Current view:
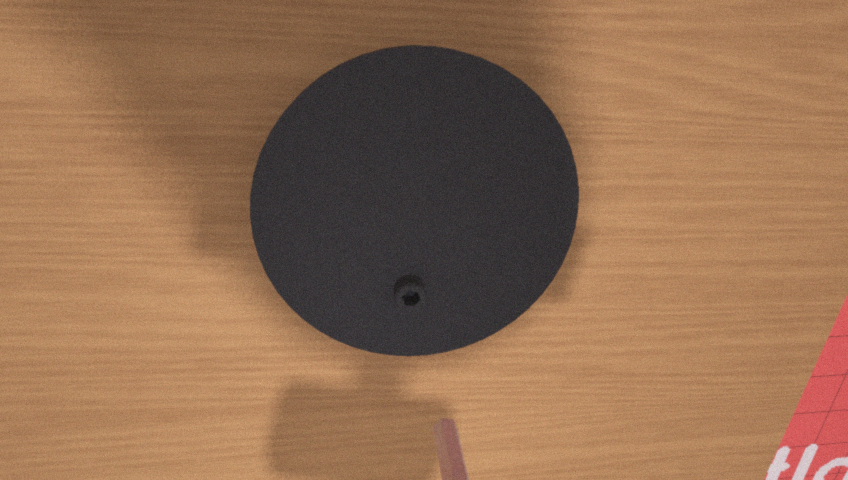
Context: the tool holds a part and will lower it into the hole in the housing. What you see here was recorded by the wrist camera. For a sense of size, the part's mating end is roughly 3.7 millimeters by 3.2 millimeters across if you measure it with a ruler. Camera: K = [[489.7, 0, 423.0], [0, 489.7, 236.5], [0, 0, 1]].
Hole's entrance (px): (411, 298)
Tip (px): (444, 425)
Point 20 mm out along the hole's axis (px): (420, 351)
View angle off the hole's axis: 31 degrees
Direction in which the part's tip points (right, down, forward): [-0.11, -0.40, 0.91]
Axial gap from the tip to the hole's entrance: 44.0 mm
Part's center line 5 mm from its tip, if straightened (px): (450, 453)
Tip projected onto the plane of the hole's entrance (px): (415, 280)
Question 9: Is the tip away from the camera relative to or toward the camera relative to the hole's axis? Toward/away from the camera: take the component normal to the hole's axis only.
Toward
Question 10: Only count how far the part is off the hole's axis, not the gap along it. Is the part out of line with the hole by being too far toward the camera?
Yes
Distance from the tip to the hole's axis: 4.8 mm
